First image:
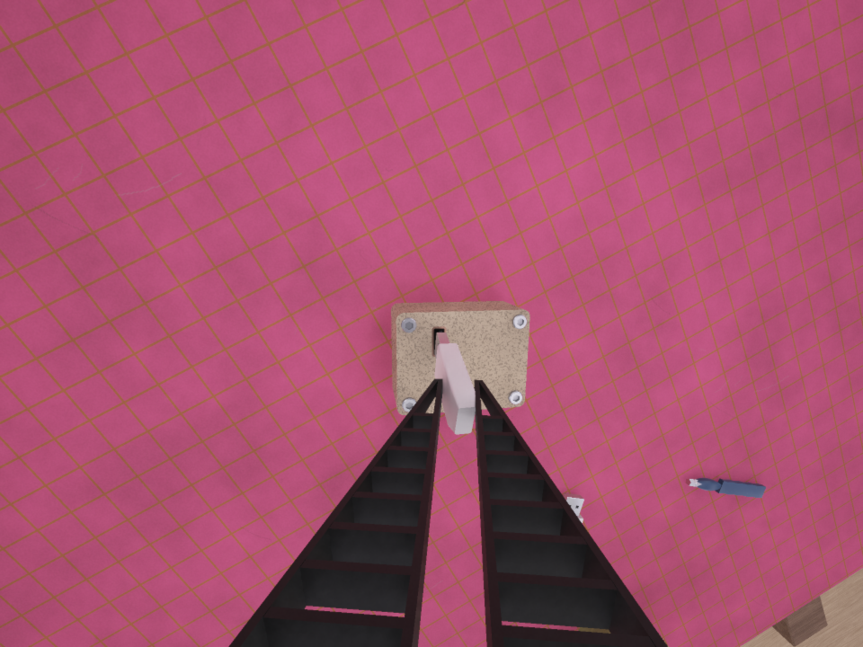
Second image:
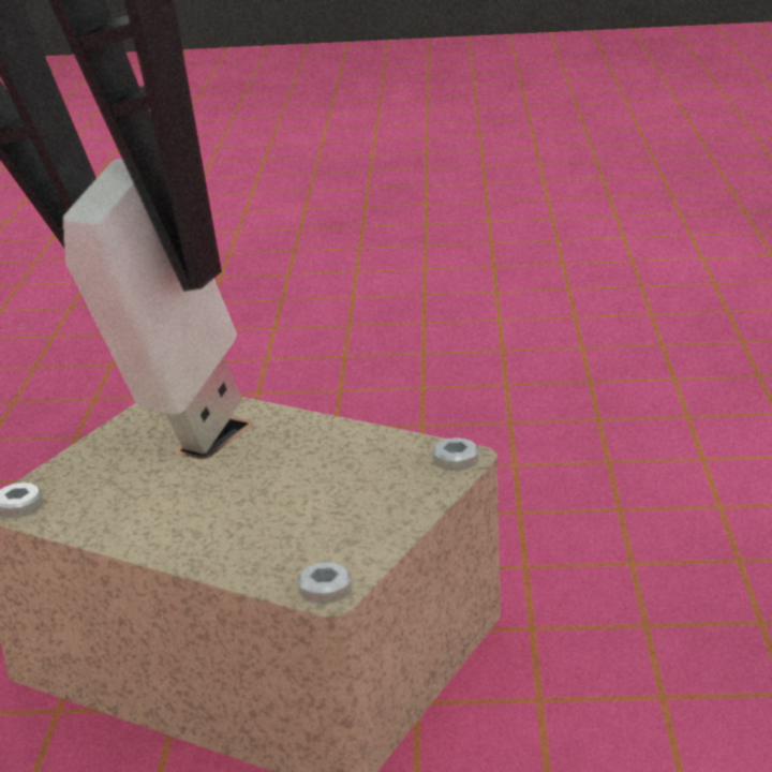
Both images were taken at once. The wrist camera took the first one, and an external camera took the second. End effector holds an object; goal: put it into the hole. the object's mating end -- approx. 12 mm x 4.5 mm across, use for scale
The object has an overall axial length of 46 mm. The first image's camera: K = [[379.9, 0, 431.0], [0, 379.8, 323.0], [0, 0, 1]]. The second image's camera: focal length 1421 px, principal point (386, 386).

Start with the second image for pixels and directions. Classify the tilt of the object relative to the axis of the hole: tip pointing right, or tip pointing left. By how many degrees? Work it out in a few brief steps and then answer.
Tip at (213, 424)
30 mm back along its center line: (148, 281)
If it were straight, that would be at (191, 242)
The difference has a component of 47.1 px left
At about 7.0 px/mm, that's 47.1 / 7.0 = 6.7 mm
Its back end leans asin(6.7 / 30) = 13° that way, so its tip points right
Answer: Right, 13 deg
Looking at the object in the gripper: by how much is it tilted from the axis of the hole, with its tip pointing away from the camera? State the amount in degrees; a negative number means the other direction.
+17
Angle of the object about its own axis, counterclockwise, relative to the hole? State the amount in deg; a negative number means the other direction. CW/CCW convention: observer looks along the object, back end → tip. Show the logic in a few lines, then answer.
Across its tip, its midline runs from (193, 452) to (232, 397)
Matched to the hole, that would run from (193, 452) to (232, 397)
So it's rolled about 0°
Answer: 0
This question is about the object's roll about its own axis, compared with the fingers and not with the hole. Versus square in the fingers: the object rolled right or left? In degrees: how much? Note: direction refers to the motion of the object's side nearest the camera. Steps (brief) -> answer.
Across its tip, its midline runs from (193, 452) to (232, 397)
Square in the fingers, that would run from (196, 453) to (228, 396)
So it's rolled about 6° left
Answer: Left, 6 deg
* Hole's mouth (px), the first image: (439, 341)
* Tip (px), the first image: (440, 343)
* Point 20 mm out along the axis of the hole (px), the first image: (448, 353)
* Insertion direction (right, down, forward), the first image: [-0.18, -0.20, 0.96]
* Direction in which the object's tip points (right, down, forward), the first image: [-0.17, -0.55, 0.82]
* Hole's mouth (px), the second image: (214, 436)
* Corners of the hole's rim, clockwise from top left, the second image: (178, 451), (224, 417), (249, 423), (204, 457)
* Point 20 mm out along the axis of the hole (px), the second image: (200, 319)
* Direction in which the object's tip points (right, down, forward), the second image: [0.22, 0.69, 0.69]
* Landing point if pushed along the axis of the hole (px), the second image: (214, 437)
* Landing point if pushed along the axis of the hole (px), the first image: (439, 341)
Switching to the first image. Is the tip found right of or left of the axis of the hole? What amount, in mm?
Right, 0.1 mm
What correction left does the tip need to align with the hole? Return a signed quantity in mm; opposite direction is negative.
+0.1
